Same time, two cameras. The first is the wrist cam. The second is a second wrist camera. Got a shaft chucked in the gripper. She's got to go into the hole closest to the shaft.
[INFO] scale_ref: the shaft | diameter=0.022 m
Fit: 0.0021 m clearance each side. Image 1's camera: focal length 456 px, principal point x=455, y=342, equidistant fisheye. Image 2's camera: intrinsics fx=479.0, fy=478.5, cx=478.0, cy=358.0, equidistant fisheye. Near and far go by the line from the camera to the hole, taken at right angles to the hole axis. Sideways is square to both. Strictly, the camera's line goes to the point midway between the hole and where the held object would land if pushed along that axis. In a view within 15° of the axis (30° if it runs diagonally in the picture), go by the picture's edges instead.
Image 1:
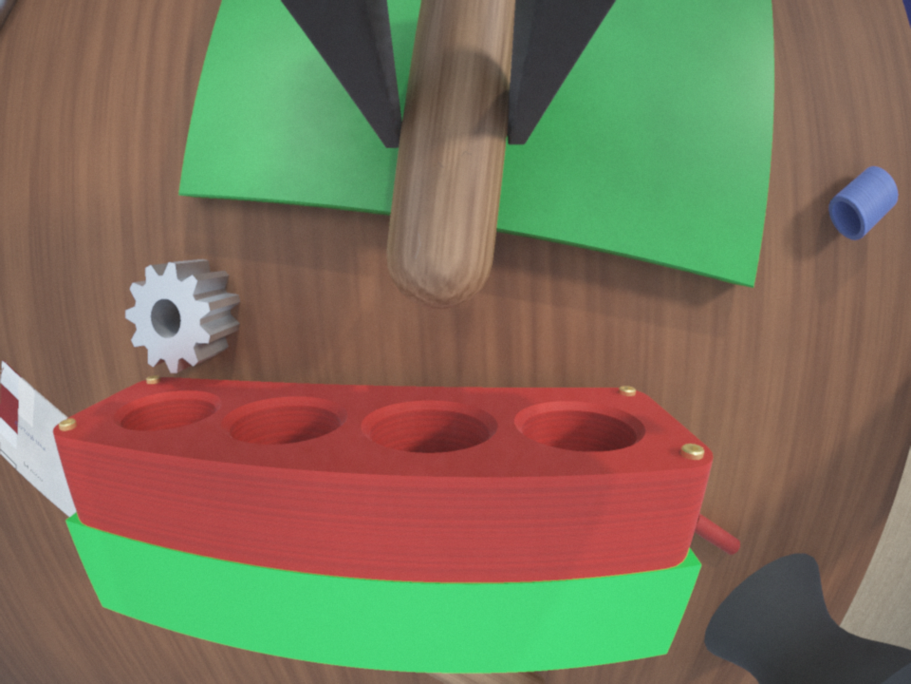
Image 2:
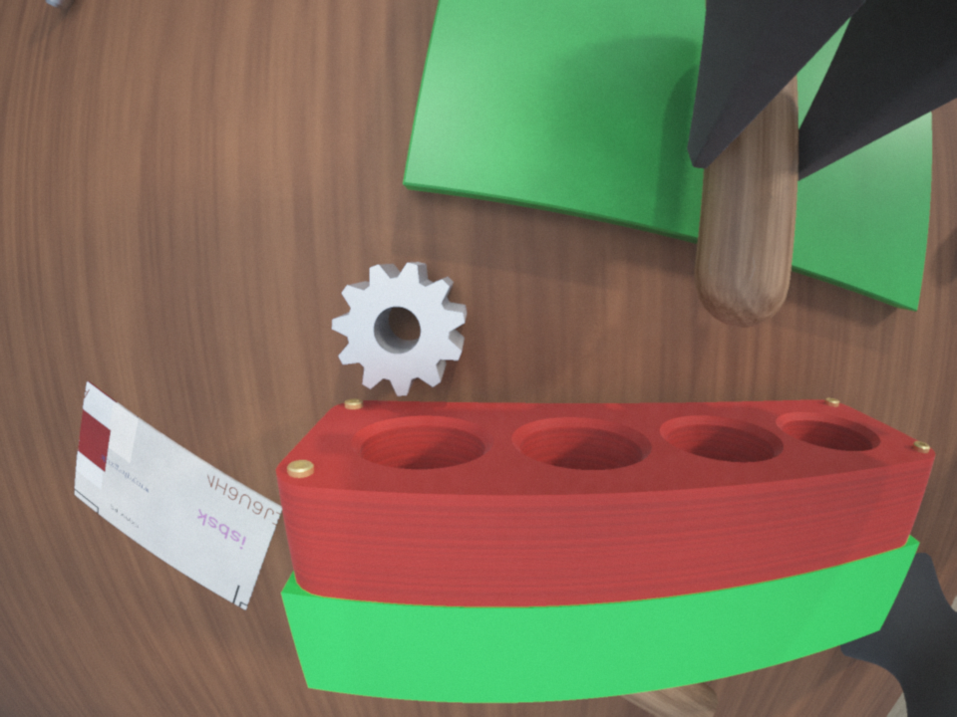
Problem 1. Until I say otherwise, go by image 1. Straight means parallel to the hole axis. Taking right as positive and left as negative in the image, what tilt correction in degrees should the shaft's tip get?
6°

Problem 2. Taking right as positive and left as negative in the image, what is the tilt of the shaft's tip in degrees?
-6°

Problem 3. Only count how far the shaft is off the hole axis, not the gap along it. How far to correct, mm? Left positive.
1 mm

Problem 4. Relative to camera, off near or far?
Far

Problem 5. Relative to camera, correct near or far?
Near
